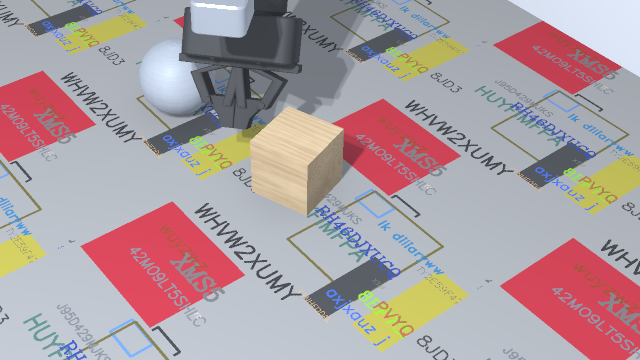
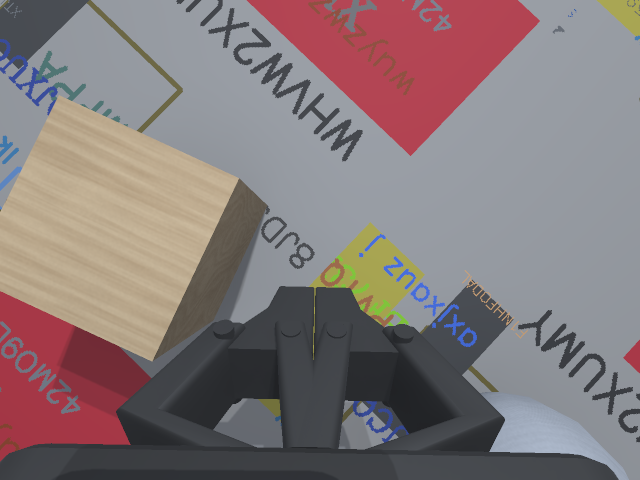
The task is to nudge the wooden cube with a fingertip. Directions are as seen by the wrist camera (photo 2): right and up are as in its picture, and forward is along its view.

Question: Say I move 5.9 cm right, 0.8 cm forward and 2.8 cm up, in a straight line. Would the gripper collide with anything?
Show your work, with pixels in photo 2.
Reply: Path of the gripper's tip: [314, 310] to [502, 217]
Height above the table: 3.1 cm to 2.5 cm
Nothing is in the way.
Answer: No

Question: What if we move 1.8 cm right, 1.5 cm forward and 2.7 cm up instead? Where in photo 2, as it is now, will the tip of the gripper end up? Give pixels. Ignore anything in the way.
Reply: [369, 221]

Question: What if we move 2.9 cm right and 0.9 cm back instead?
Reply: [423, 318]
